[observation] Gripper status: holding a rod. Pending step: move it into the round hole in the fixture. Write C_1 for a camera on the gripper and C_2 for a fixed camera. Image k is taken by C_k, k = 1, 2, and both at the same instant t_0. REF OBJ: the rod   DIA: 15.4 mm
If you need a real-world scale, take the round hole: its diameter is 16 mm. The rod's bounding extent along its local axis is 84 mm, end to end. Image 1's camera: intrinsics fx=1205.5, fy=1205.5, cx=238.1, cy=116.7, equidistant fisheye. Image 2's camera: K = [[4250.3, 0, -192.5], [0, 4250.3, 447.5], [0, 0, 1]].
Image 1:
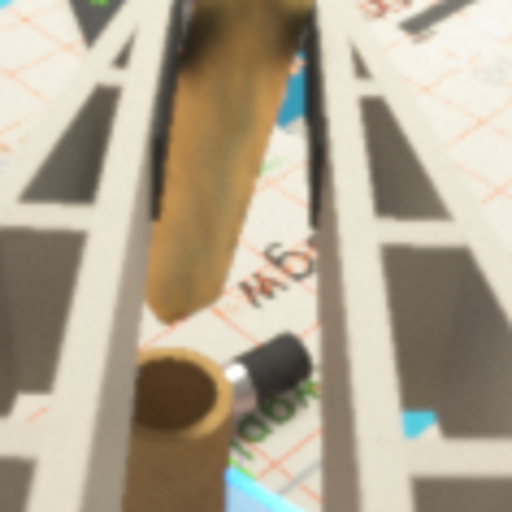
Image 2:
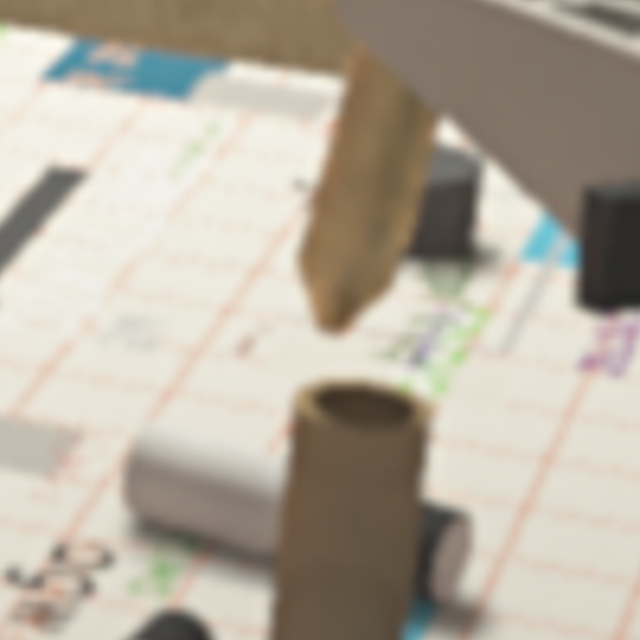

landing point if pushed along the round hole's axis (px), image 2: (322, 380)
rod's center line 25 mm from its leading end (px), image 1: (197, 203)
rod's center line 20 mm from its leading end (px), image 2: (363, 205)
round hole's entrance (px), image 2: (363, 404)
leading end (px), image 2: (328, 332)
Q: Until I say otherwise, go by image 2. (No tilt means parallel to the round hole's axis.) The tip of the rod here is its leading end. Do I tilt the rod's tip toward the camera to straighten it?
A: No.
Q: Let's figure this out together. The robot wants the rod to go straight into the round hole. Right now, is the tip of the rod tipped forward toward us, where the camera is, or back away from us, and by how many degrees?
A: Forward toward us, 6 degrees.
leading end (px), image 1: (166, 316)
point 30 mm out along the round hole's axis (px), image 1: (168, 257)
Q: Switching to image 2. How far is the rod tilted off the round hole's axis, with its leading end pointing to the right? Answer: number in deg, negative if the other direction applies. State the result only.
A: -9
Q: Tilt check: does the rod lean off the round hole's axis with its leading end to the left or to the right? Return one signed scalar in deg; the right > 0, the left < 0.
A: -9
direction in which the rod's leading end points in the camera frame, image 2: [-0.22, 0.92, 0.31]
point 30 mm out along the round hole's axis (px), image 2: (385, 212)
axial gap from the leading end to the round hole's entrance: 7.7 mm
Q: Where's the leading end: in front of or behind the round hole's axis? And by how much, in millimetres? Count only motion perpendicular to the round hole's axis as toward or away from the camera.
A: 7.6 mm behind
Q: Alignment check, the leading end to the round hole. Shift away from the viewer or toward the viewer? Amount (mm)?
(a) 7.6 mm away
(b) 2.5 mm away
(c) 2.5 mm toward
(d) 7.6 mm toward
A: d
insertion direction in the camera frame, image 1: [-0.04, 0.81, 0.59]
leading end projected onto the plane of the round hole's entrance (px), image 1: (166, 348)
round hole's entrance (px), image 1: (168, 392)
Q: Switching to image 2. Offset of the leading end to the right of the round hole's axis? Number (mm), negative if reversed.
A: -6.3
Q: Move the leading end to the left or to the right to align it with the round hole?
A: right
